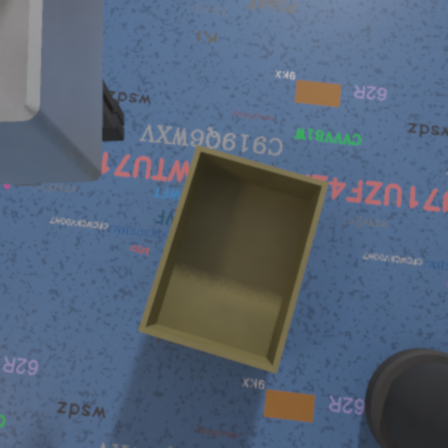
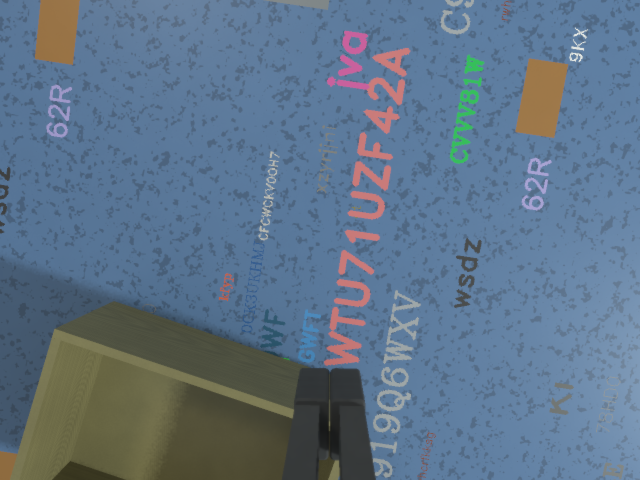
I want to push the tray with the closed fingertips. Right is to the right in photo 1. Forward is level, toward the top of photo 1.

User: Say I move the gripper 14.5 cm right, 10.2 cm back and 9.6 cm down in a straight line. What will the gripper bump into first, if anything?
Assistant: The tray
